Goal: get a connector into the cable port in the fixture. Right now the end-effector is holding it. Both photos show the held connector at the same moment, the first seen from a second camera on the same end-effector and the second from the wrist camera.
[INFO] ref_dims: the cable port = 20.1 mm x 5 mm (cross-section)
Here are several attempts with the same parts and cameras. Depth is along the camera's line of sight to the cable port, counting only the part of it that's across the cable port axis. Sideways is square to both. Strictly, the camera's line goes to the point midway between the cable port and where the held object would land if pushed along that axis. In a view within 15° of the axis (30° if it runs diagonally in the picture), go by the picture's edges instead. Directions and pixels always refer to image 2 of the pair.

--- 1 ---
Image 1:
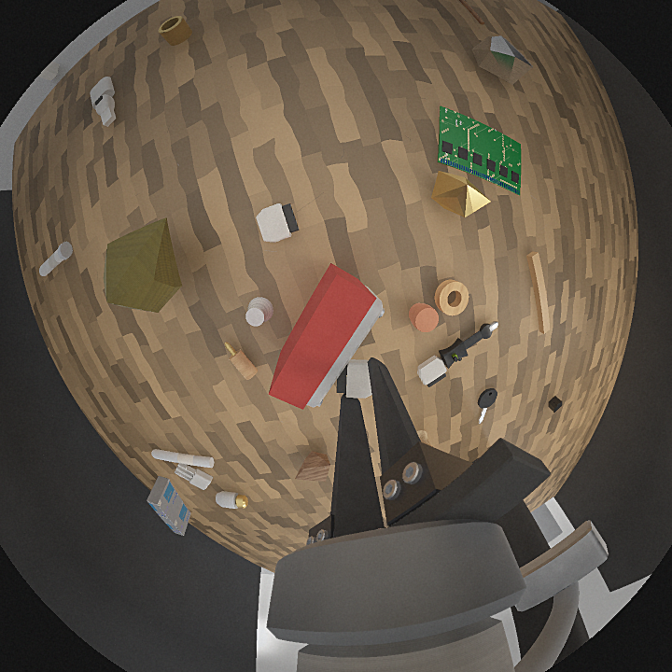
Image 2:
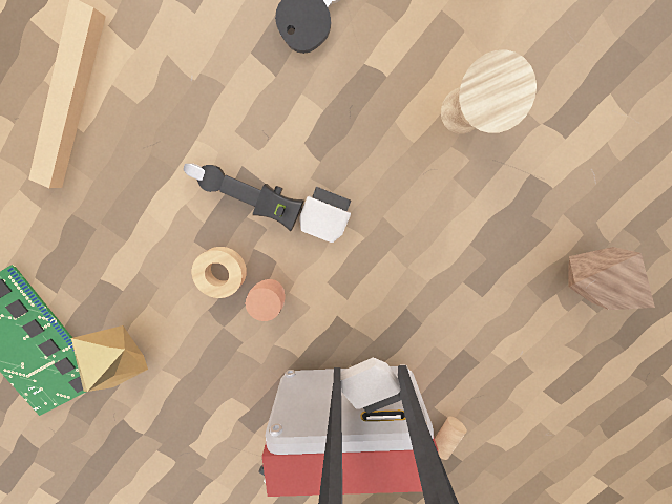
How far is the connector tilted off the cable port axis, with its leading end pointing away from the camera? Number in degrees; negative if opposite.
11
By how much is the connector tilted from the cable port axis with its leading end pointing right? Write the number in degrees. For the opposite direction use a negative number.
28
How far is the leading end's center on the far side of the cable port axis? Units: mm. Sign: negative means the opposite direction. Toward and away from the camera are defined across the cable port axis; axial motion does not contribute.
2.3
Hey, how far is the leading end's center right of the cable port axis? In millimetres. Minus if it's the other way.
0.3
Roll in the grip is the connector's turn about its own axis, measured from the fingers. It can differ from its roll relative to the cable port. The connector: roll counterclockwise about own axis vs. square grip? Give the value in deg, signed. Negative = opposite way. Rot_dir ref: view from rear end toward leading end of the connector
-4
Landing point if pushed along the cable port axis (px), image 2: (384, 412)

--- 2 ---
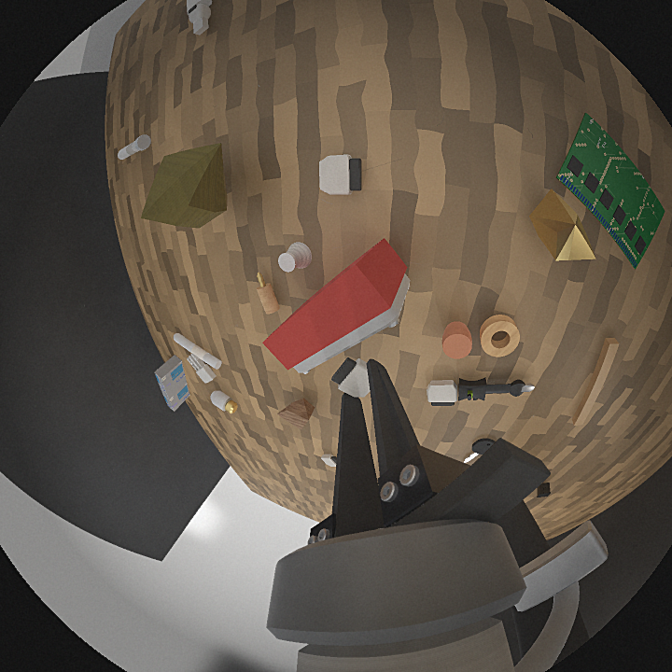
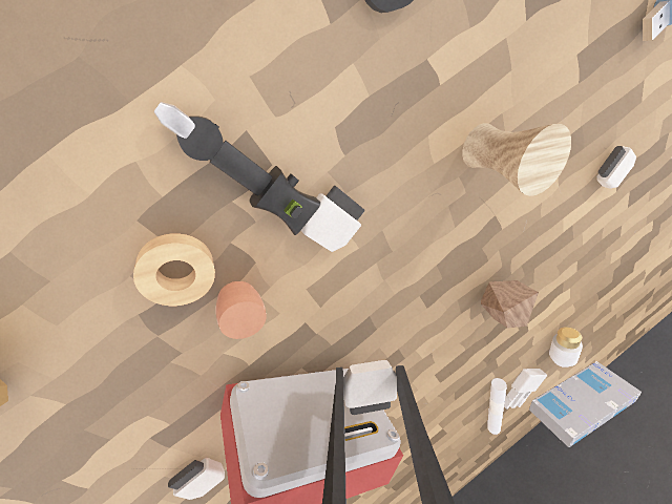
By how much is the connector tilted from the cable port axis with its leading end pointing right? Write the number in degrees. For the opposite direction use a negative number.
18
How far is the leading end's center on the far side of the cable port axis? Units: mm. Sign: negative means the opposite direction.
2.6
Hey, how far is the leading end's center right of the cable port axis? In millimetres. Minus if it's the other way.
0.7
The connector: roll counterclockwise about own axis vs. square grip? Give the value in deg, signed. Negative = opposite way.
11
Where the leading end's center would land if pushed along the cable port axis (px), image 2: (362, 427)

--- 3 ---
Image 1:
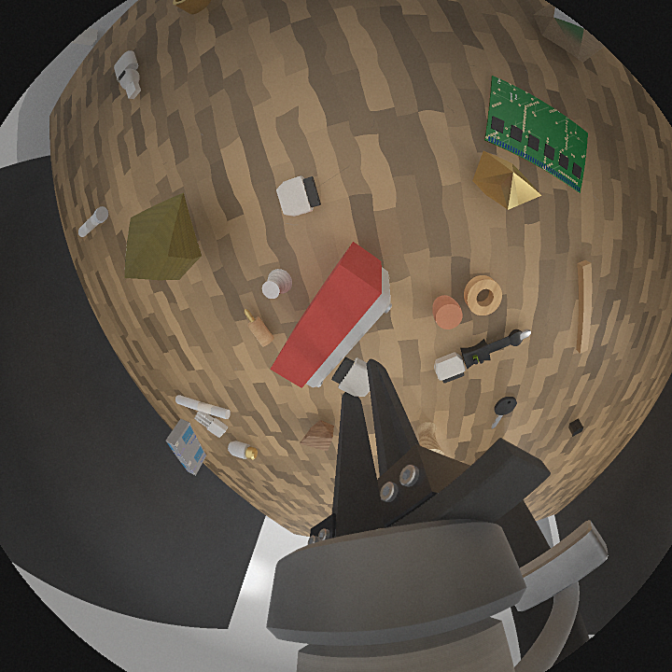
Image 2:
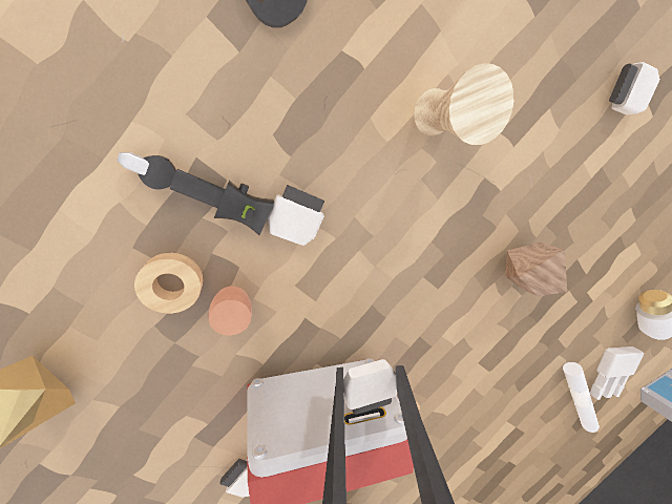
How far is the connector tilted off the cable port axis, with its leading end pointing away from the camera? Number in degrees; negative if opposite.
7
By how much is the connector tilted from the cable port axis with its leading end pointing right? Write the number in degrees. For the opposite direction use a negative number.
6
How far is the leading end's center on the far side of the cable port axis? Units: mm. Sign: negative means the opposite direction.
1.3
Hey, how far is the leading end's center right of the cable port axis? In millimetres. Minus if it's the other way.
3.3
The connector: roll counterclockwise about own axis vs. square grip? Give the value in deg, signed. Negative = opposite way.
14
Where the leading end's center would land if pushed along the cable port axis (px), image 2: (371, 414)

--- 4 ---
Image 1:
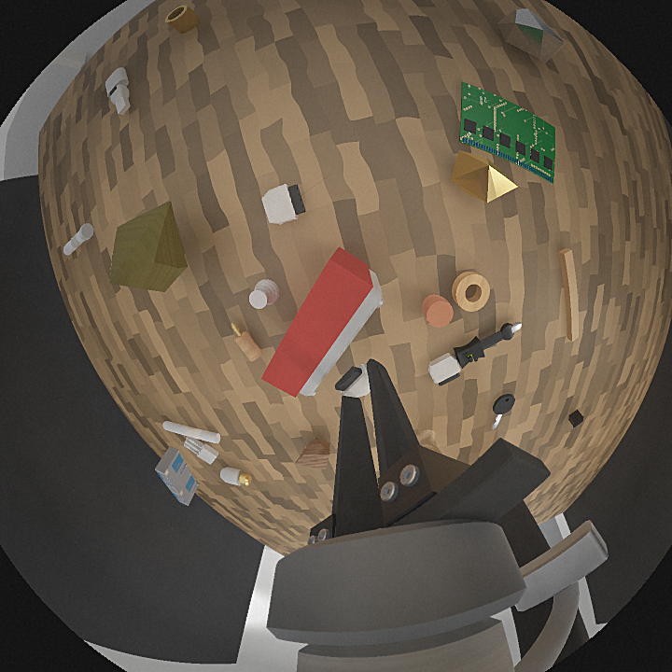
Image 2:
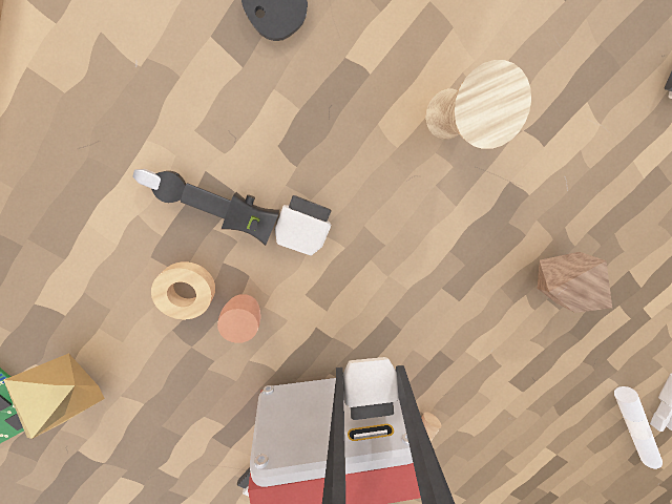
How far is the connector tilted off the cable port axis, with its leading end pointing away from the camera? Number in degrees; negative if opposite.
-27
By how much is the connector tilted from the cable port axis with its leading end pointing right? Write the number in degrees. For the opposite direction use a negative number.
4
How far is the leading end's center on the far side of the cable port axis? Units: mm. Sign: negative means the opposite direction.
-2.0
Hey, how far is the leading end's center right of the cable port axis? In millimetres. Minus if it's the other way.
0.9
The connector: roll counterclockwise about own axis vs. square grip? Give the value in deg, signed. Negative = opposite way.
11
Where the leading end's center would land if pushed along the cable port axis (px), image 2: (372, 436)

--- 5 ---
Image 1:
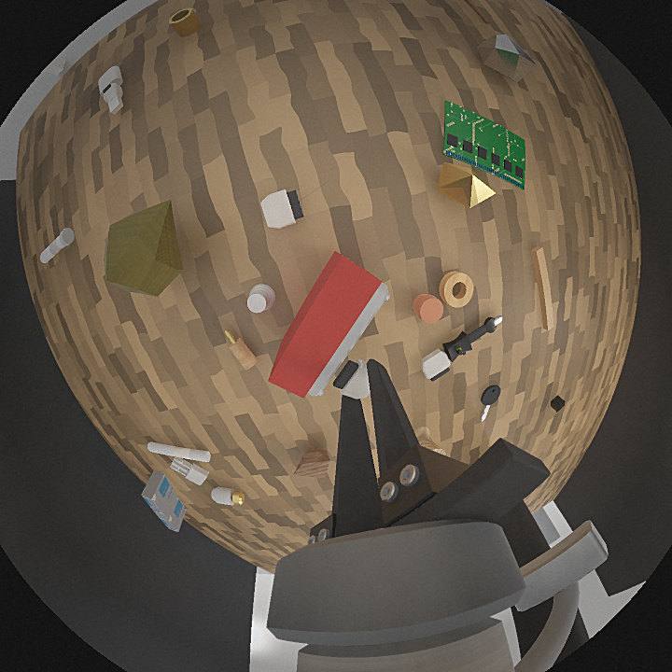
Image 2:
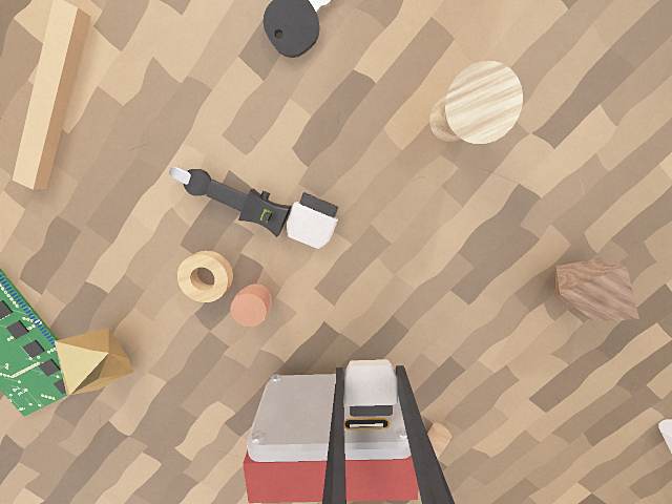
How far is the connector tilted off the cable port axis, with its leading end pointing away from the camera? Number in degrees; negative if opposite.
-9
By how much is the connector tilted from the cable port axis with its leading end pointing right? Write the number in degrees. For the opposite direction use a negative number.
1
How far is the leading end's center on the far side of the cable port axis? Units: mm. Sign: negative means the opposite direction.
-1.1
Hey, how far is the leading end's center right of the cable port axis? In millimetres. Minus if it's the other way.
2.2
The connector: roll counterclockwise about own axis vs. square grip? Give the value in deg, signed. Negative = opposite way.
0
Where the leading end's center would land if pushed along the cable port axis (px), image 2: (371, 425)

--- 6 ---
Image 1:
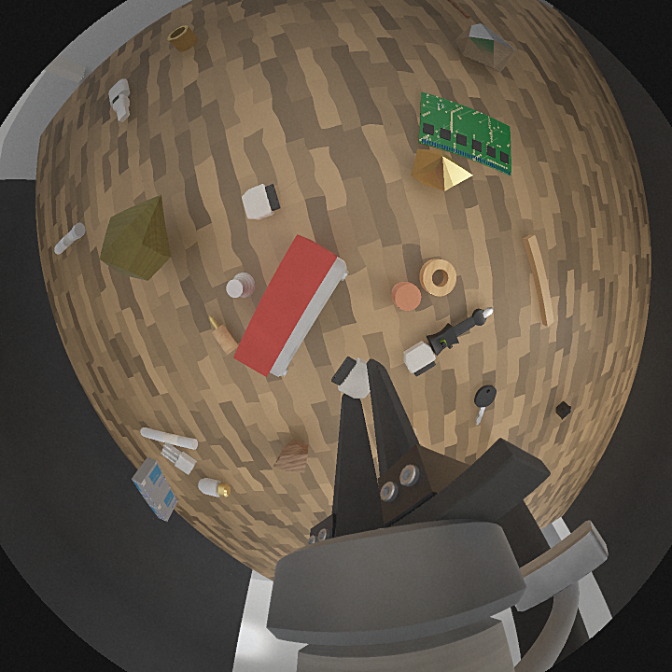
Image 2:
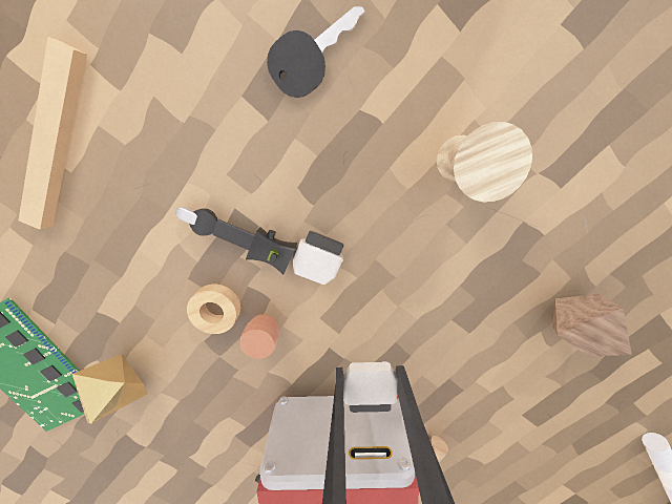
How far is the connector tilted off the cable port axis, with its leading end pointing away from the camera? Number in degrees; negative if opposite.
0
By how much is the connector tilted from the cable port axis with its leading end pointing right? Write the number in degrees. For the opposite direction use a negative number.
0
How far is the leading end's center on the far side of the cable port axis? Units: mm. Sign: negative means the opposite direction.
0.0
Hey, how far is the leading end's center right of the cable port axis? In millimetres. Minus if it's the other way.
0.0
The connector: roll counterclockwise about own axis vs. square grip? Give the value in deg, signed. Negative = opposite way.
0
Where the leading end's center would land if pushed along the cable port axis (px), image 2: (370, 452)
